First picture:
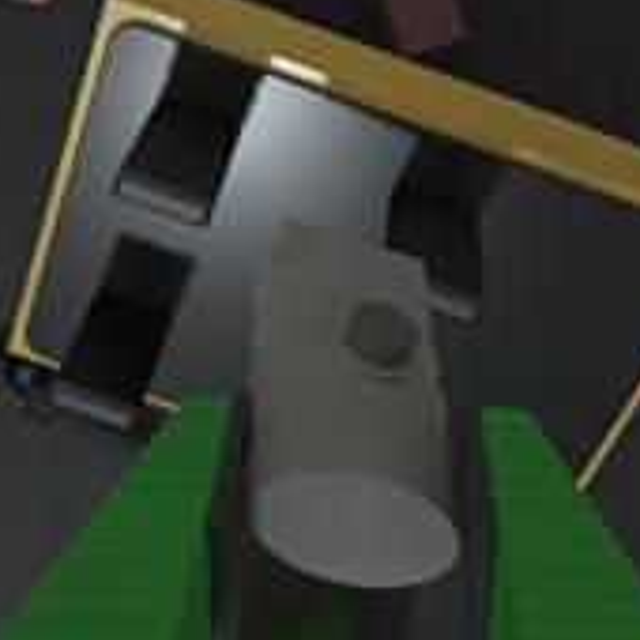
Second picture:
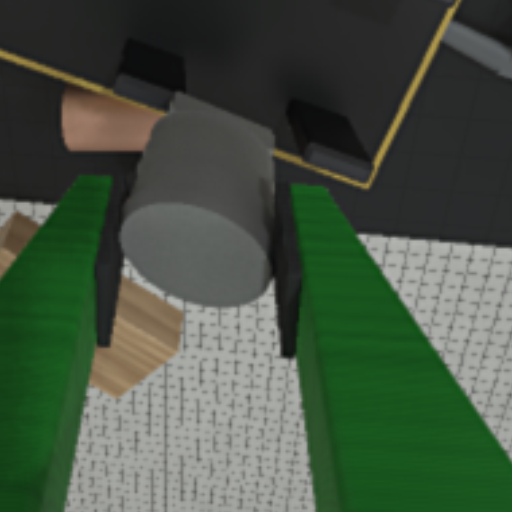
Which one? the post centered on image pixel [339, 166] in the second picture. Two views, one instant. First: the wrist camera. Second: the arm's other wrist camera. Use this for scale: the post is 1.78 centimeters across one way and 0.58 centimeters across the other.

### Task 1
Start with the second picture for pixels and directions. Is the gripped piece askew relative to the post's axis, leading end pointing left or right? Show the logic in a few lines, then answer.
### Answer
Leading end at (214, 134)
50 mm back along its center line: (199, 227)
If it were straight, that would be at (225, 234)
The difference has a component of 22.7 px left
At about 5.44 px/mm, that's 22.7 / 5.44 = 4.2 mm
Its rear end leans asin(4.2 / 50) = 5° that way, so its leading end points right
Answer: right
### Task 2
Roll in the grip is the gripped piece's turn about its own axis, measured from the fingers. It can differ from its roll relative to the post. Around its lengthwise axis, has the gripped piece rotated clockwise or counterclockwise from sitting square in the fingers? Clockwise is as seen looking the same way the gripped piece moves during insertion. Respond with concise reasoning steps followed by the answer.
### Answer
Across its leading end, its midline runs from (166, 114) to (263, 154)
Square in the fingers, that would run from (162, 131) to (267, 137)
So it's rolled about 20° clockwise
Answer: clockwise
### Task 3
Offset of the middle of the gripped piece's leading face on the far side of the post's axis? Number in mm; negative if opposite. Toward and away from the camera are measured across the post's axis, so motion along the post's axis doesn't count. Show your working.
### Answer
The second picture: leading end at (214, 134), post at (339, 166)
The first picture: leading end at (340, 269), post at (161, 202)
Let g be the gap along the axis, d the offset away from the second picture's camera, and s the offset to the right in the second picture
s ≈ -26.8 mm
In the second picture it looks -18.2 mm out along the axis: 0.43 g + 0.89 d + 0.13 s = -18.2
In the first picture it looks -2.0 mm out along the axis: 0.5 g - 0.64 d + 0.59 s = -2.0
Solving: g = 4.0 mm, d = -18.5 mm
Answer: -18.5
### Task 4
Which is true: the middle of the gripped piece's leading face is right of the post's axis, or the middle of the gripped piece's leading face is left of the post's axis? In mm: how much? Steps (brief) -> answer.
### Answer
Leading end at (214, 134), post at (339, 166)
Gap along the axis ≈ 3.9 mm
Pushed straight on, it lands at (213, 128)
Its miss has a component of 109.9 px left
Scale that way ≈ 4.11 px/mm
Offset = 109.9 / 4.11 = 26.7 mm
Answer: 26.7 mm left
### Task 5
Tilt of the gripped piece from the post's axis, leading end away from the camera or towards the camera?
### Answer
away
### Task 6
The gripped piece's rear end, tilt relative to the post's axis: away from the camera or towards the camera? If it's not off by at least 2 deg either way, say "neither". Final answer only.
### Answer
towards
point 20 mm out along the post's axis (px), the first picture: (135, 260)
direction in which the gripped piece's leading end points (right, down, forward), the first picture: [0.04, -0.49, 0.87]
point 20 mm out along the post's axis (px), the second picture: (356, 202)
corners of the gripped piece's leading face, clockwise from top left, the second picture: (176, 90), (274, 130), (252, 177), (156, 137)
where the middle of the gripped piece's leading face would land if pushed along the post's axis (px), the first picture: (342, 258)
